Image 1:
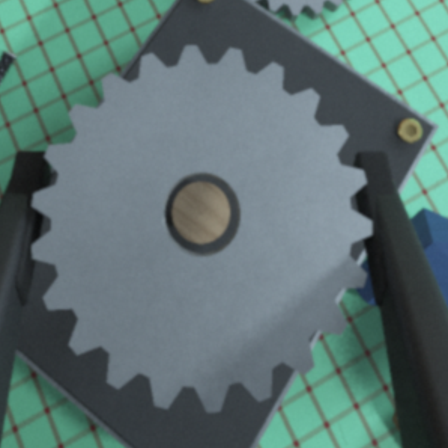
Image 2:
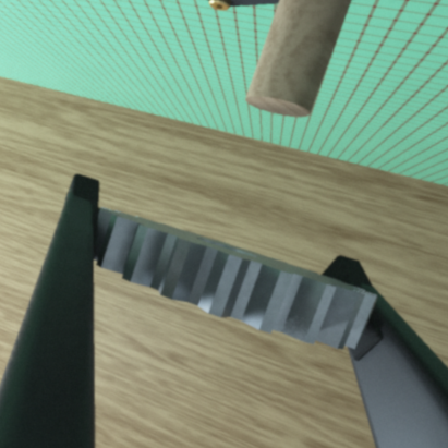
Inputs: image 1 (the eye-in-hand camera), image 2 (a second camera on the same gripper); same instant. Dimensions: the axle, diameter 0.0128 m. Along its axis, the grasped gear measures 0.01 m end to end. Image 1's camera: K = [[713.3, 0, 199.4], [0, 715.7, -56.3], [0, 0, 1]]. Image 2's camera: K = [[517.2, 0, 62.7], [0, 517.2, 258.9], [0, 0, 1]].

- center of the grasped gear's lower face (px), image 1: [201, 213]
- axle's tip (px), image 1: [201, 212]
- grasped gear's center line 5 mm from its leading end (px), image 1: [201, 213]
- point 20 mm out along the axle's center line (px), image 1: [201, 212]
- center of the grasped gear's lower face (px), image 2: [226, 247]
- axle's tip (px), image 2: [276, 106]
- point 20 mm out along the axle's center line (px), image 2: [242, 202]
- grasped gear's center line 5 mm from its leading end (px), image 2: [218, 269]
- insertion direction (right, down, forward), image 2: [0.29, -0.94, -0.15]
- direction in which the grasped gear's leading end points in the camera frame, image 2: [0.29, -0.95, -0.15]
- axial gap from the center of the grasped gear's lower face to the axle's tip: 0.0299 m
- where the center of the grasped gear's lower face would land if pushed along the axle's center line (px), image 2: [276, 106]
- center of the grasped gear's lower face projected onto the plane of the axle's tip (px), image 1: [201, 212]
